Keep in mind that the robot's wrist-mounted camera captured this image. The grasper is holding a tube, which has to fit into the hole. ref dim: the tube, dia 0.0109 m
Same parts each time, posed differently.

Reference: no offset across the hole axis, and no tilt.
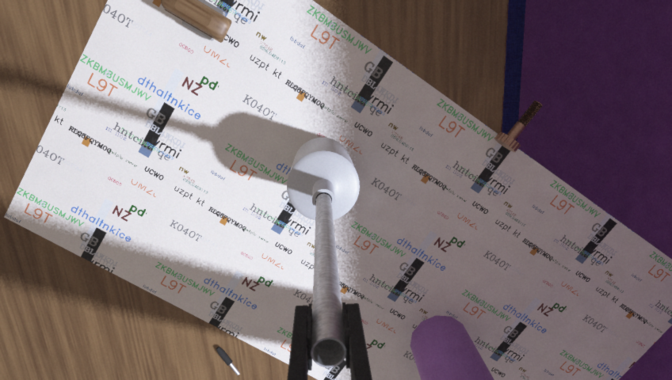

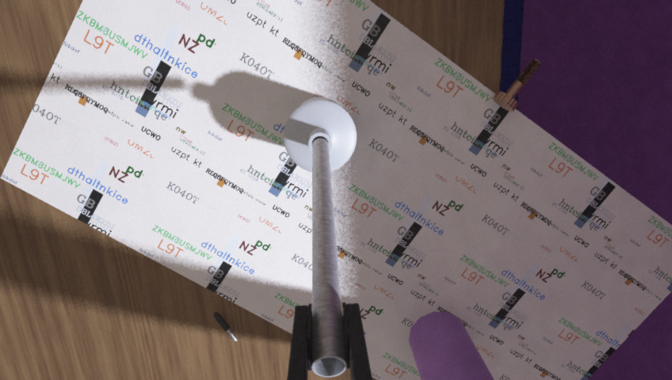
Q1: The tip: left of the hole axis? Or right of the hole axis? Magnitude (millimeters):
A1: 0 mm

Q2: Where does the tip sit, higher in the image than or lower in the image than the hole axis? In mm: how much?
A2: Higher, 2 mm

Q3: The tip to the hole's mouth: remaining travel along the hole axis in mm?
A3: Hard to tell from nearly end-on: roughly 1 to 30 mm. A look from the side would help.

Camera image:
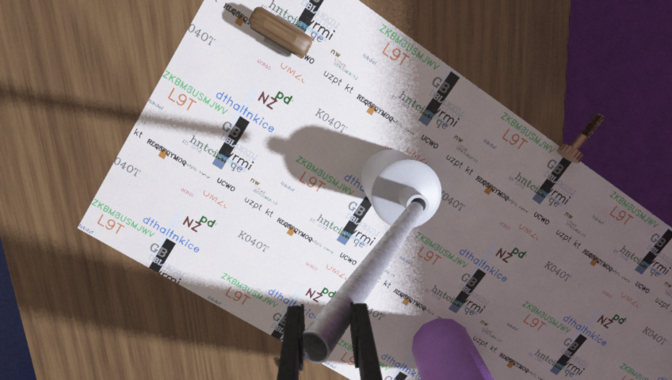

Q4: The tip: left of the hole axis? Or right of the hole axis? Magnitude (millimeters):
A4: Left, 7 mm

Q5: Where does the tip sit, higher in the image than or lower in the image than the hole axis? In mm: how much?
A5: Higher, 2 mm
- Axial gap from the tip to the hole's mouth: 20 mm

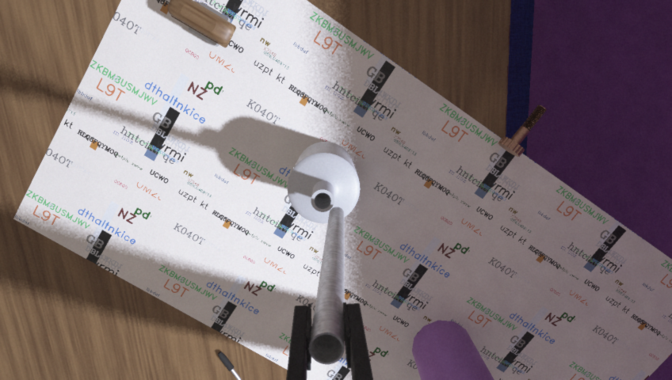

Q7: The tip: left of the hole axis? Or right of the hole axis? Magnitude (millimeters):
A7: Right, 10 mm

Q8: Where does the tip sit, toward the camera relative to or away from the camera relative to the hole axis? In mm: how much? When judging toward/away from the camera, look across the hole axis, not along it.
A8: Away, 9 mm

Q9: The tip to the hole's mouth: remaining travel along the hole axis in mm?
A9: Hard to tell from nearly end-on: roughly 0 to 14 mm. A look from the side would help.

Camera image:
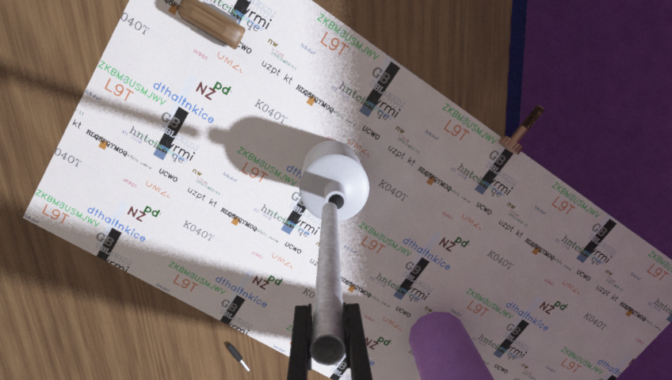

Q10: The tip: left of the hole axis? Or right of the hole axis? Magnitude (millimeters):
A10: Left, 5 mm

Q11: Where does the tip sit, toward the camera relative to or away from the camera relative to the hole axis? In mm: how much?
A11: Away, 1 mm

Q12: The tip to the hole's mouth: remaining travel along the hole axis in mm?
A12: Hard to tell at this size: roughly 0 to 26 mm. A closer look would settle it.

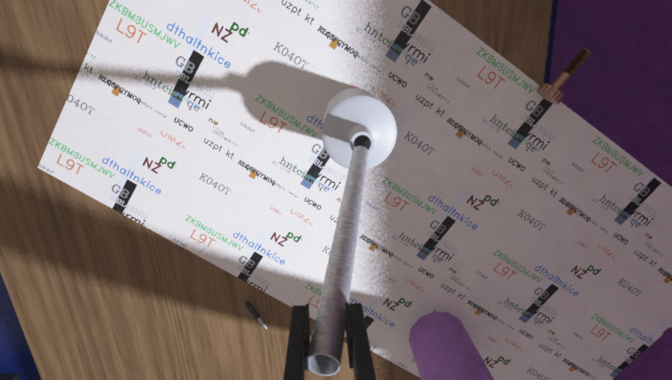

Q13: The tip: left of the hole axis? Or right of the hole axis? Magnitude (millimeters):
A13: Left, 2 mm

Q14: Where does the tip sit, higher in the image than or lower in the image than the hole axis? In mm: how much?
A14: Lower, 5 mm

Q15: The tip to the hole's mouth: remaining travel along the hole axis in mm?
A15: Hard to tell from nearly end-on: roughly 0 to 21 mm. A look from the side would help.

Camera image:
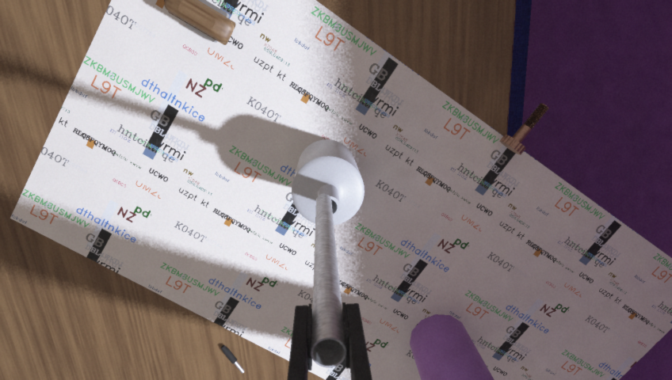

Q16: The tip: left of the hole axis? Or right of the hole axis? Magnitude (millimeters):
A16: Left, 3 mm

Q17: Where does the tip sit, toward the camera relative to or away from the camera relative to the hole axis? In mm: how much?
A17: Toward, 5 mm
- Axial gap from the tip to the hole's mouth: 0 mm
